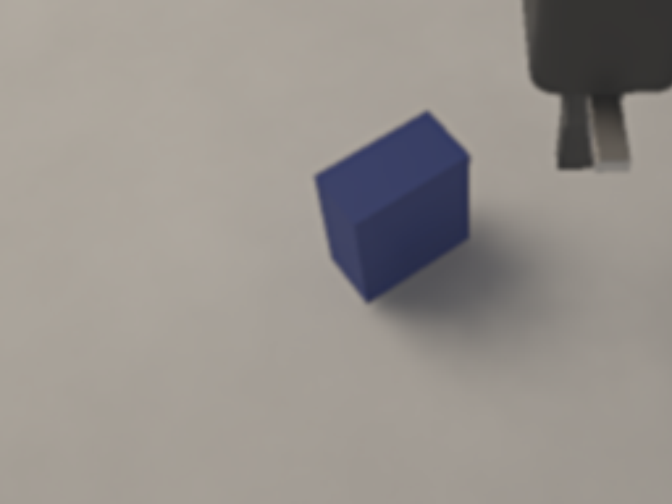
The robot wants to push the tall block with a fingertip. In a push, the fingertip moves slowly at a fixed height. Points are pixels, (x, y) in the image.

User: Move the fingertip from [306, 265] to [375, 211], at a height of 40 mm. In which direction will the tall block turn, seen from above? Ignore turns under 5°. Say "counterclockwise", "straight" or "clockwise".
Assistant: straight

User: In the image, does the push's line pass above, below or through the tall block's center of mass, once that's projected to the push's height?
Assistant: Through it

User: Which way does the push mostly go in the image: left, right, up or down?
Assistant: right
